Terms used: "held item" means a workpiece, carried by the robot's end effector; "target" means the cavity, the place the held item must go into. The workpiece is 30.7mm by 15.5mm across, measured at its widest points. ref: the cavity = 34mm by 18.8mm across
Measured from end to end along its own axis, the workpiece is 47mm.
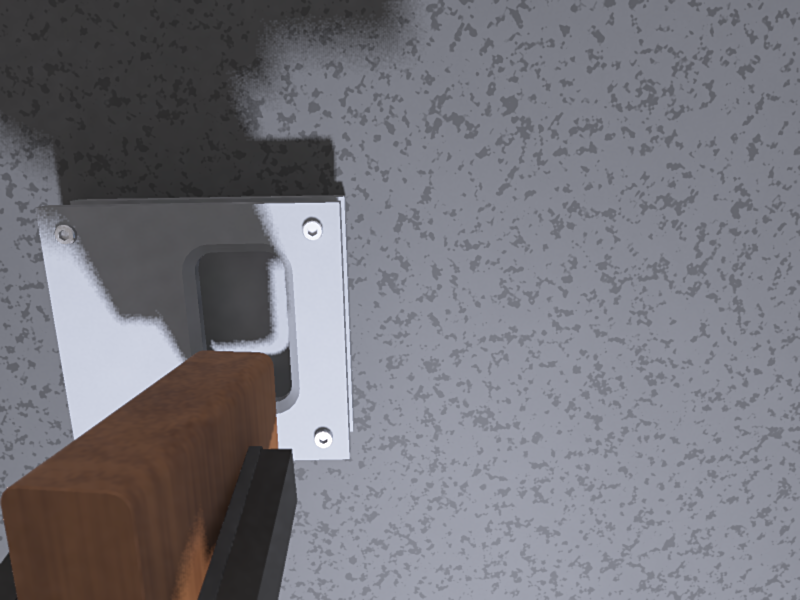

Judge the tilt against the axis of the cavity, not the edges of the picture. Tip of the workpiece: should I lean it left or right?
Left.
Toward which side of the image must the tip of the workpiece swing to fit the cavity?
Left
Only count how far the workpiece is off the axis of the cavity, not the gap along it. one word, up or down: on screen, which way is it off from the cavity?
down
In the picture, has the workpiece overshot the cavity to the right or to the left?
It has overshot to the right.
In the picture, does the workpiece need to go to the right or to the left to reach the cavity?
It needs to go to the left.
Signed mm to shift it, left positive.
2.7 mm
